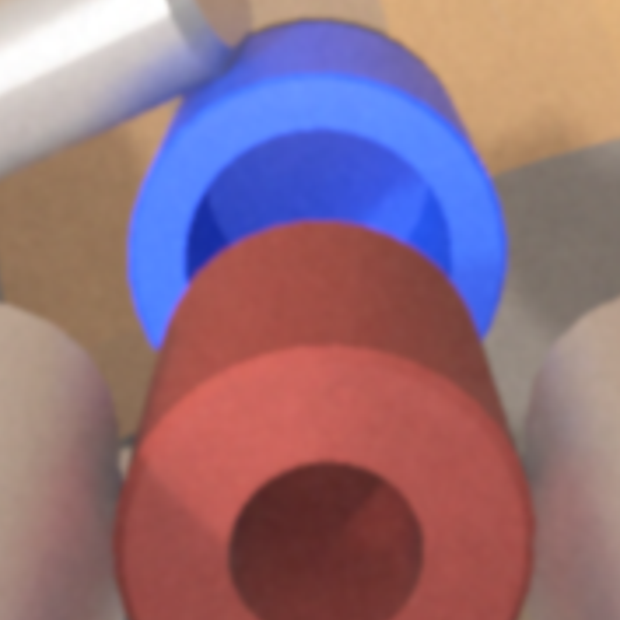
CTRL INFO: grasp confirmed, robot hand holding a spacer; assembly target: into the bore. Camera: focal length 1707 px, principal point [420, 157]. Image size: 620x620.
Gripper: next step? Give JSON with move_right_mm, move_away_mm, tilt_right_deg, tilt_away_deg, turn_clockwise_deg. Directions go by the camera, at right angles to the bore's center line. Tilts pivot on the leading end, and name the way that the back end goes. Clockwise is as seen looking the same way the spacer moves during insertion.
{"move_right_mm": 0.0, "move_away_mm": 0.0, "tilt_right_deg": 0, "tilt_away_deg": 0, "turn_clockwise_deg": 0}
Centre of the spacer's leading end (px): [321, 379]
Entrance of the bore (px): [318, 260]
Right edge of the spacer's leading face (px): [485, 375]
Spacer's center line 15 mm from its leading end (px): [324, 482]
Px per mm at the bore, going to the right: 13.8
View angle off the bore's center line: 15°
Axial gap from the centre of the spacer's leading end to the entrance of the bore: 26.4 mm
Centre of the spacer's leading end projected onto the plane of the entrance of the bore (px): [319, 259]
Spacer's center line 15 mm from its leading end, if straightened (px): [323, 481]
